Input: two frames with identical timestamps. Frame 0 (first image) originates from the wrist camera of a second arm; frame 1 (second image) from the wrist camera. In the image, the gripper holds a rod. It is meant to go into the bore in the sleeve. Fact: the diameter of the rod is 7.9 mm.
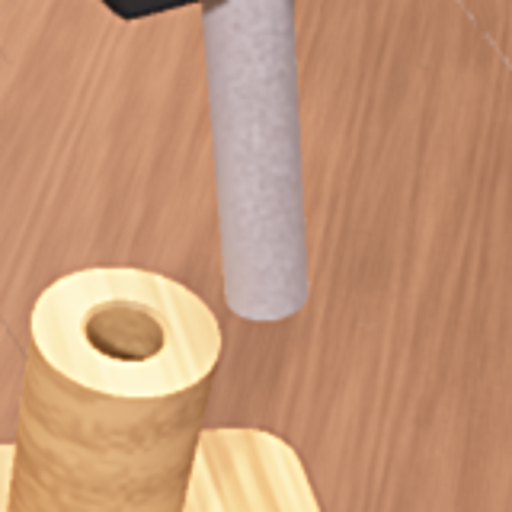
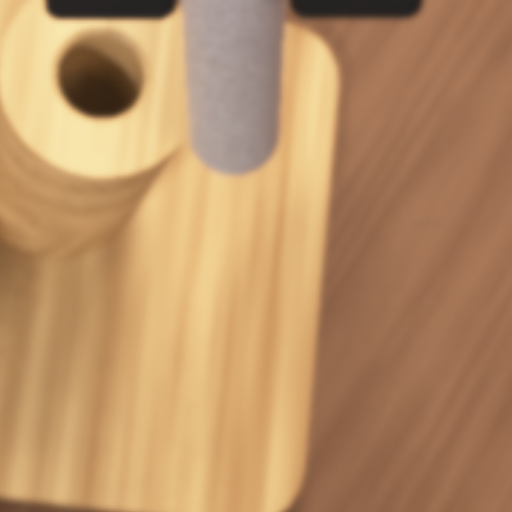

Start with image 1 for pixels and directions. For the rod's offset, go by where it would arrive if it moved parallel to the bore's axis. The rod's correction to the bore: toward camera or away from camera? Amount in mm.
Away from camera, 1.6 mm.

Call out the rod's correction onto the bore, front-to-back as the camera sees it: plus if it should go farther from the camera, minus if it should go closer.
+1.6 mm

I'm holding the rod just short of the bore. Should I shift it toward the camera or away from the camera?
I should shift it away from the camera.

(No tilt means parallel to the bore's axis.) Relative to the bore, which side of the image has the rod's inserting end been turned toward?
Right

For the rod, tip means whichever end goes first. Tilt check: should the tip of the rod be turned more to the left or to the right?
left

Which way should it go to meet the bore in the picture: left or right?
Left
